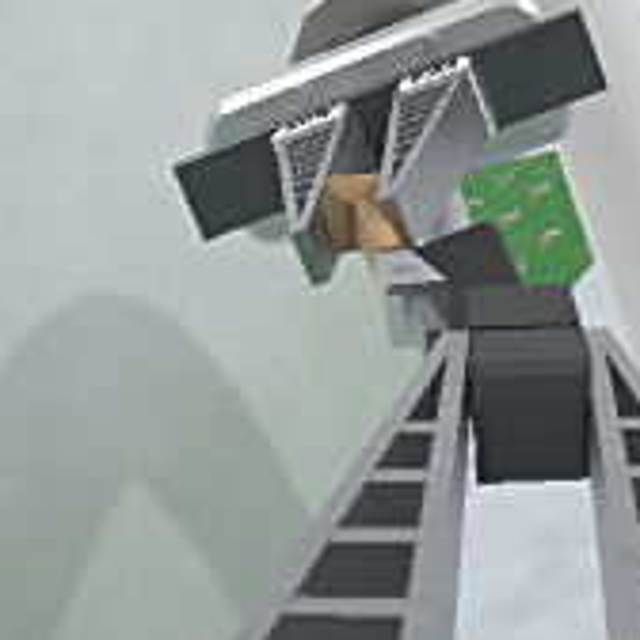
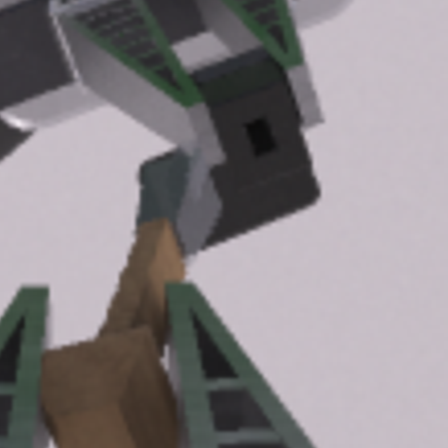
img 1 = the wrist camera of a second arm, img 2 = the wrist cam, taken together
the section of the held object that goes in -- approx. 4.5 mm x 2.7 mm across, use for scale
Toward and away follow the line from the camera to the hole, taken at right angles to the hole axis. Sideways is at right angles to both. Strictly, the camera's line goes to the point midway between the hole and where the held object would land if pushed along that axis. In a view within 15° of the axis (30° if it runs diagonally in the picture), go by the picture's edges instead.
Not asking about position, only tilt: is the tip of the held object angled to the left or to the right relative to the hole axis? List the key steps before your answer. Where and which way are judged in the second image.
Tip at [193, 155]
50 mm back along its center line: [140, 318]
If it were straight, that would be at [234, 296]
The difference has a component of 95.9 px to the left
At about 9.7 px/mm, that's 95.9 / 9.7 = 9.9 mm
Its back end leans asin(9.9 / 50) = 11° that way, so its tip points to the right
=> right
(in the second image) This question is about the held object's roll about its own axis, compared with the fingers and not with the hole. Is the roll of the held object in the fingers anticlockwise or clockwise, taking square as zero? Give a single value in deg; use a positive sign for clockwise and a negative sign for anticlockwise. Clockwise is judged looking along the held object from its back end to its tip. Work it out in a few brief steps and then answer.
Across its tip, its midline runs from [184, 158] to [203, 152]
Square in the fingers, that would run from [184, 155] to [203, 155]
So it's rolled about 19° anticlockwise
=> -19
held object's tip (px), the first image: [436, 346]
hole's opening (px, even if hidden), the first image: [519, 339]
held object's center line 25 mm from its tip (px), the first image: [402, 285]
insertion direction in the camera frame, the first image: [0.05, 0.25, -0.97]
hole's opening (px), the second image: [260, 136]
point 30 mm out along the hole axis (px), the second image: [294, 205]
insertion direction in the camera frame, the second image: [-0.03, -0.26, 0.96]
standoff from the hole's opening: 3.6 mm
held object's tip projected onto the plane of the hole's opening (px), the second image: [191, 148]
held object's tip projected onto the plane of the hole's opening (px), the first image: [436, 357]
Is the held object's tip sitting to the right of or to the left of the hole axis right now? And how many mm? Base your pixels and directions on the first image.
9.8 mm left
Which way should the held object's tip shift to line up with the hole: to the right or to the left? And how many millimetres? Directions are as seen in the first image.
9.8 mm right
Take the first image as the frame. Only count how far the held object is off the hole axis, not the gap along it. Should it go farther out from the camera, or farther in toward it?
Farther in toward the camera, 1.6 mm.
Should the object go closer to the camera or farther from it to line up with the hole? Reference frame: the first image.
Closer
